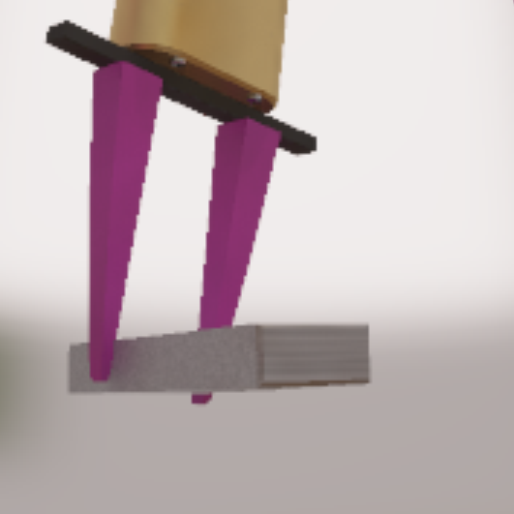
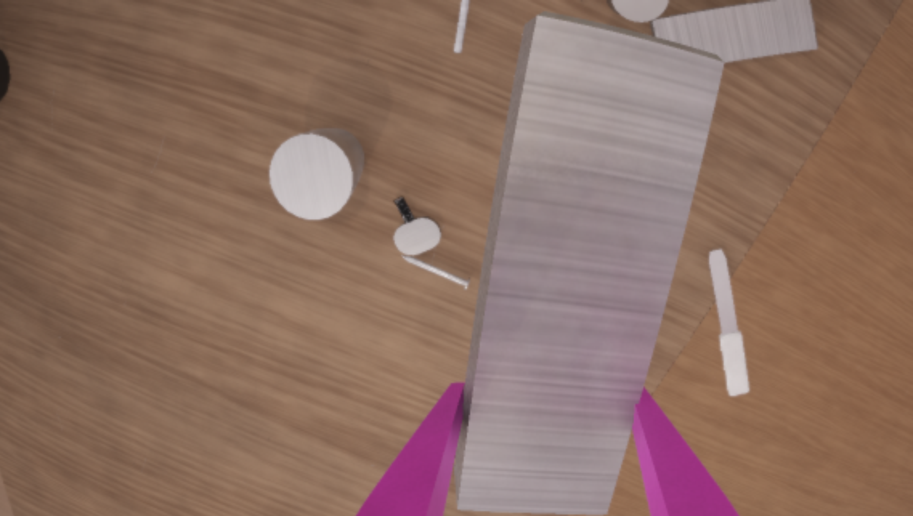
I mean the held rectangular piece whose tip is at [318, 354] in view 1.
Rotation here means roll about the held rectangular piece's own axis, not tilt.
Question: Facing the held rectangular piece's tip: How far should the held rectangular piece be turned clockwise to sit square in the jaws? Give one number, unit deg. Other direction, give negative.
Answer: 10
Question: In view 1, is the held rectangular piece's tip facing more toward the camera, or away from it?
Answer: toward
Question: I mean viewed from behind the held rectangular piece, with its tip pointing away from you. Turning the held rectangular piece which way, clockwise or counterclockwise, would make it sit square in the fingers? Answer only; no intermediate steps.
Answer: counterclockwise
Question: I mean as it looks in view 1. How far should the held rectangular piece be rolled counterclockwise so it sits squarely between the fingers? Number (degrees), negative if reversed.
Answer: -10
